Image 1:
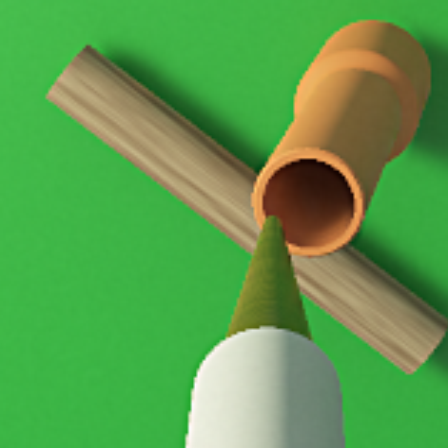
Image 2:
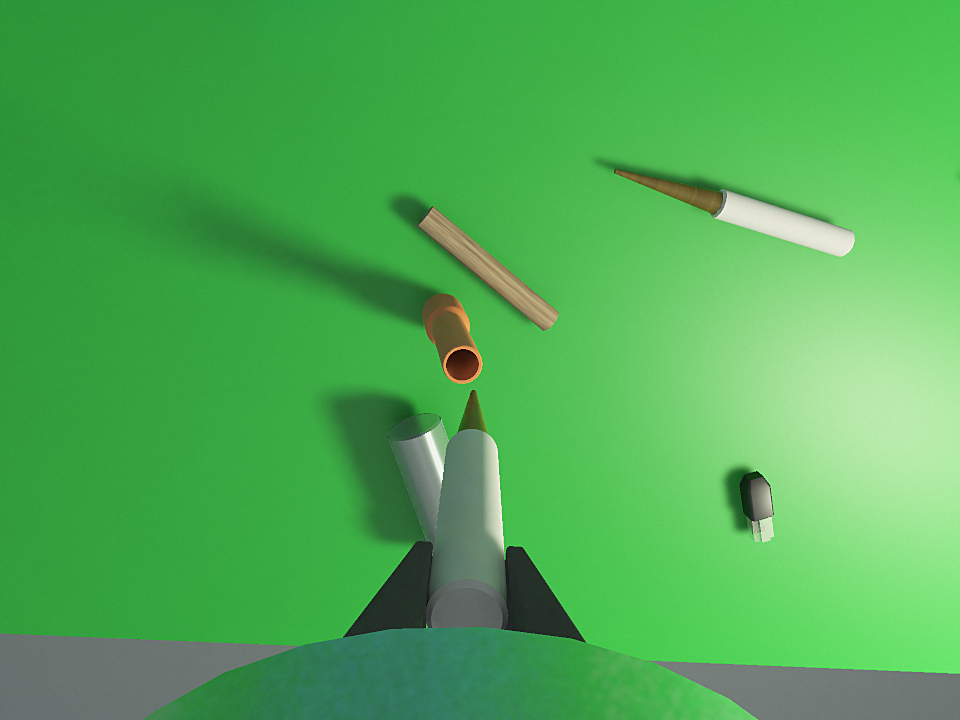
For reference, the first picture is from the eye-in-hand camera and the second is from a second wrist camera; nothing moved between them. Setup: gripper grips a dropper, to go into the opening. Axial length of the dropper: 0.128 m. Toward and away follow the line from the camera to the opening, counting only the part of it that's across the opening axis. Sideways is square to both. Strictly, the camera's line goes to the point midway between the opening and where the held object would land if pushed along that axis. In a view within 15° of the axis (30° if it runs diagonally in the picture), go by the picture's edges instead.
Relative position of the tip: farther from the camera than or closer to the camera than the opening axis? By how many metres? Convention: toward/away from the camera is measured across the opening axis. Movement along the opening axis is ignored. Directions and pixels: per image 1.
closer, 0.0023 m
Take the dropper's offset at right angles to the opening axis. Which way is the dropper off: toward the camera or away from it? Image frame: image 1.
Toward the camera, 2.3 mm.
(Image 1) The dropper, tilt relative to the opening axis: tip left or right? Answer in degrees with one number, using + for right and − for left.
-8.0
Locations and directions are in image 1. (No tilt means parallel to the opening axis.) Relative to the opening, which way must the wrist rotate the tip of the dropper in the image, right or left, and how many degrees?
Right, 8.0 degrees
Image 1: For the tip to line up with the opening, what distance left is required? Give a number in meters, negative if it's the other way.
-0.0028
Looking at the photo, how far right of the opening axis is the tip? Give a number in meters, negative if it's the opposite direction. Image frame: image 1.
-0.0028
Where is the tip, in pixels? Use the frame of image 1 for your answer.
[272, 224]
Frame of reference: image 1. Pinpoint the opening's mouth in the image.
[308, 203]
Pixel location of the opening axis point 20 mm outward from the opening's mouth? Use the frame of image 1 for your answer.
[287, 246]
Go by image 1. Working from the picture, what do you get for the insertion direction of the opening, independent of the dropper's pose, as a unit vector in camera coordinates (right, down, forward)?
[0.14, -0.22, 0.96]
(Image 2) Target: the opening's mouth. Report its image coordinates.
[462, 364]
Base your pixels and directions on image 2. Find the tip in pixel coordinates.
[473, 392]
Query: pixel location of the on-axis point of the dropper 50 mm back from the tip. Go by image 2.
[471, 447]
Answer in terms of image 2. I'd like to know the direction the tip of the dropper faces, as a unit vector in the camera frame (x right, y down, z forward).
[0.00, -0.25, 0.97]
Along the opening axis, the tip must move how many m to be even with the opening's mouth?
0.0221 m
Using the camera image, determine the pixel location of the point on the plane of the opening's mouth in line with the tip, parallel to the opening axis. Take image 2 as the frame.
[465, 373]
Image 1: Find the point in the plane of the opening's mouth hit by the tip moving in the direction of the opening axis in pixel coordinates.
[297, 179]
